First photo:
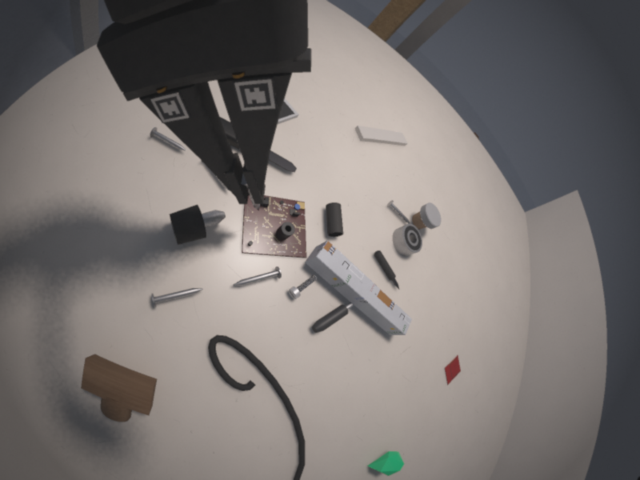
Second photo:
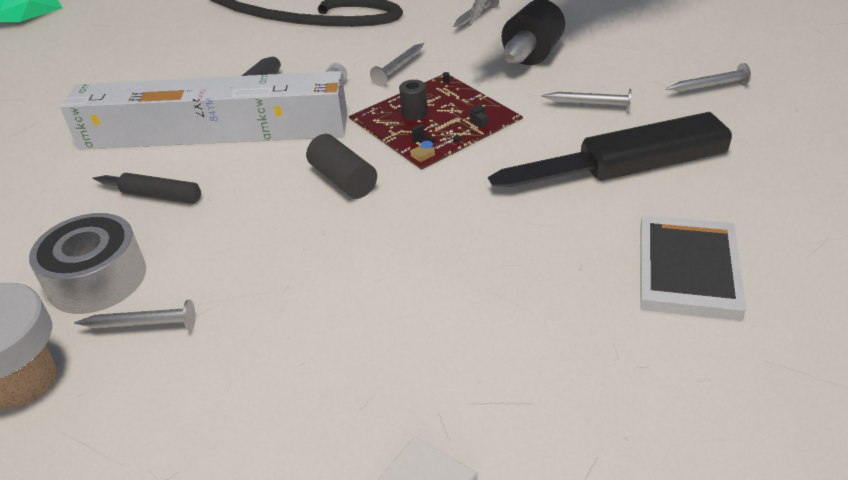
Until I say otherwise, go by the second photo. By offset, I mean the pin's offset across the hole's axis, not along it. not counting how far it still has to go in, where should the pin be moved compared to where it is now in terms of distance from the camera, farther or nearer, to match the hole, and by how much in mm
nearer, 18 mm
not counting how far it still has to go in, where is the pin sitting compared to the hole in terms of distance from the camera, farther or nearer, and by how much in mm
farther, 18 mm
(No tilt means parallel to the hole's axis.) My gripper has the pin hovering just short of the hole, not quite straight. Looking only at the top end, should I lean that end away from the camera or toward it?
Toward the camera.
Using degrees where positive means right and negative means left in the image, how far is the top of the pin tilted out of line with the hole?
25°
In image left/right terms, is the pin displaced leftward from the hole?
No
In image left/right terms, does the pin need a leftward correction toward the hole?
Yes
